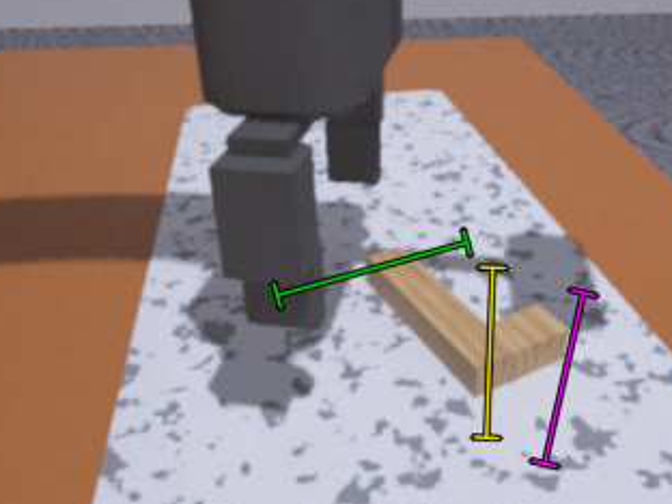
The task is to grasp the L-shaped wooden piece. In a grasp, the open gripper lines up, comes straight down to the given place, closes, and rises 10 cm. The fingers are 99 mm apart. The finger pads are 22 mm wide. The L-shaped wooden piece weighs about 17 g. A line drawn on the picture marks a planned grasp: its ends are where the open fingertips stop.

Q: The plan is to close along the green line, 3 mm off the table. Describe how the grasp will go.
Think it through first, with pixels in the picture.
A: Open fingertips: (277, 295) and (466, 242)
Way in: clear.
The fingers overlap it by 12 mm from their tips.
Width at the pads: 17 mm
Once gripped, the pads press on it head-on.
Weight: about 17 g
Center of mass: (453, 319), 48 mm horizontally from the middle of where it's gripped
The pads can hold that.
Answer: It's held firmly, and lifts cleanly.
